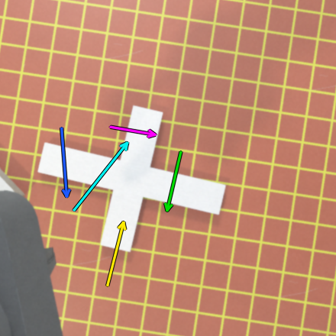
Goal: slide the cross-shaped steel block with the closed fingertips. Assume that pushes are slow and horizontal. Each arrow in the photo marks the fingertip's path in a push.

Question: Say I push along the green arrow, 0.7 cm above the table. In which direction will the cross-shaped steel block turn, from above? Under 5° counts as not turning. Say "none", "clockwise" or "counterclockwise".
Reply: clockwise
